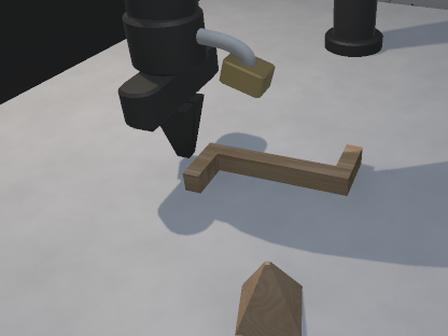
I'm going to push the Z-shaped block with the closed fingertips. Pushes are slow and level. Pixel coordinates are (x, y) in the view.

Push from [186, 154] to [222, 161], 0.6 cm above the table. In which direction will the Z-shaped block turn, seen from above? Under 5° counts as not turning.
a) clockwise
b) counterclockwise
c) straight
c
